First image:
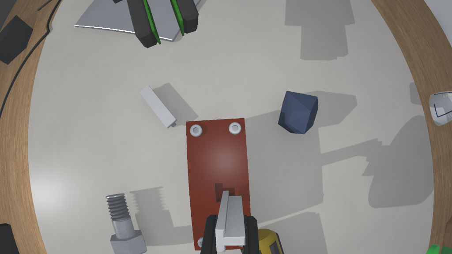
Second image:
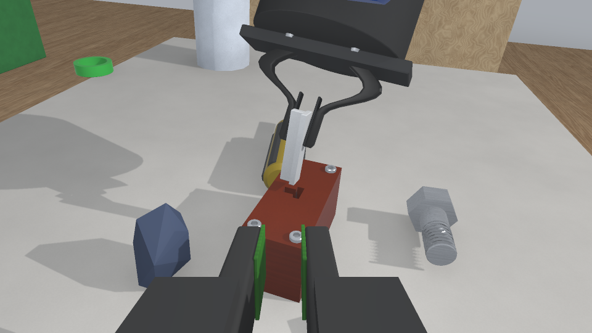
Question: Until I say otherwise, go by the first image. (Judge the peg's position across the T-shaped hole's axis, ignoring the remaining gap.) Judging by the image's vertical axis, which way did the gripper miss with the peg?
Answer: Down
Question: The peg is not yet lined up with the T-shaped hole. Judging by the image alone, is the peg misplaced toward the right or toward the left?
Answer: Toward the right
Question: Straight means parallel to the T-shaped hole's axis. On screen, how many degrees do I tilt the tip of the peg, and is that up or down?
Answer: 9.0°, down
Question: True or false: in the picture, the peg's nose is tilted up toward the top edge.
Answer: True
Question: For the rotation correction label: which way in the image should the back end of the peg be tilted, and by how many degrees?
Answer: Right, 3.0°
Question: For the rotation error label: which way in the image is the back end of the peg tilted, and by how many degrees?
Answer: Left, 3.0°
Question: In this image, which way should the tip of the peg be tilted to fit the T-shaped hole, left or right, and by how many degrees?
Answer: Left, 3.0 degrees
